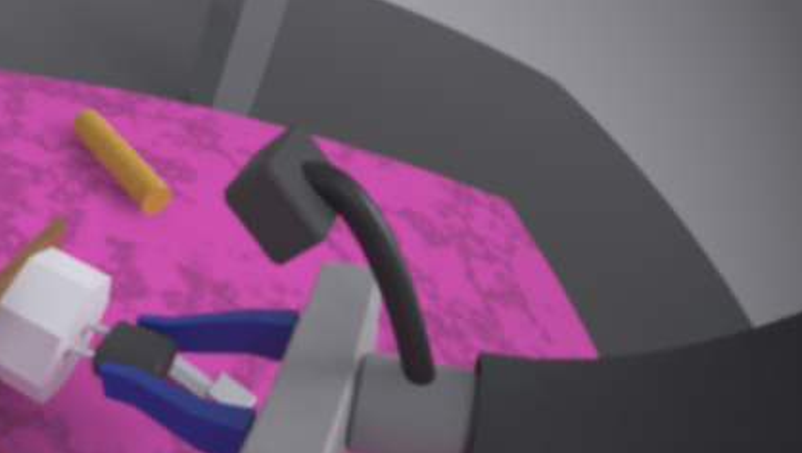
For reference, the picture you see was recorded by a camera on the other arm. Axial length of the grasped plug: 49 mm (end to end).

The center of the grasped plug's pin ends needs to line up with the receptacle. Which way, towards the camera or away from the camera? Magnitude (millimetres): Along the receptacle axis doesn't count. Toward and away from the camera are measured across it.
Hard to tell from this view: probably between 3 mm away and 26 mm away. I'd look again from closer, or from another side.
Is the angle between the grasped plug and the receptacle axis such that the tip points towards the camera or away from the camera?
away
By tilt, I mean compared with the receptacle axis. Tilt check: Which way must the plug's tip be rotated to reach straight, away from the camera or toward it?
The tip must be rotated 9° toward the camera.
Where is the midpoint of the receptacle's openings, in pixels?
(75, 342)
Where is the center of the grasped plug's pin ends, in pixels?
(78, 334)
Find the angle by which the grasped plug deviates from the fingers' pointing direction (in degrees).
14 degrees
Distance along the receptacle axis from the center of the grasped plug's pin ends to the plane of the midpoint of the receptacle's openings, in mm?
1 mm
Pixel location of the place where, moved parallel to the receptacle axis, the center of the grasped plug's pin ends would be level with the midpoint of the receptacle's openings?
(77, 334)
